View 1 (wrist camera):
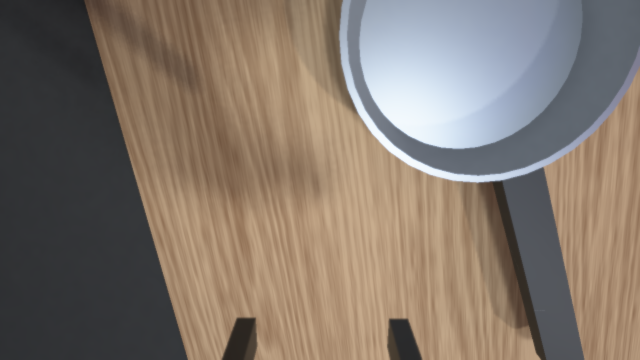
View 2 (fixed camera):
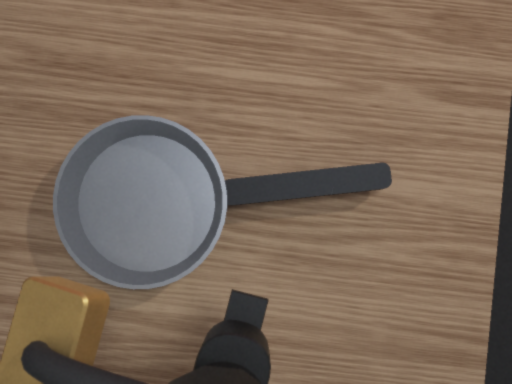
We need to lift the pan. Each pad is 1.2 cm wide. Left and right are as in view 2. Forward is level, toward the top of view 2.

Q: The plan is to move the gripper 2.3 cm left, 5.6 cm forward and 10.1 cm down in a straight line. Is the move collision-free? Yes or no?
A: No
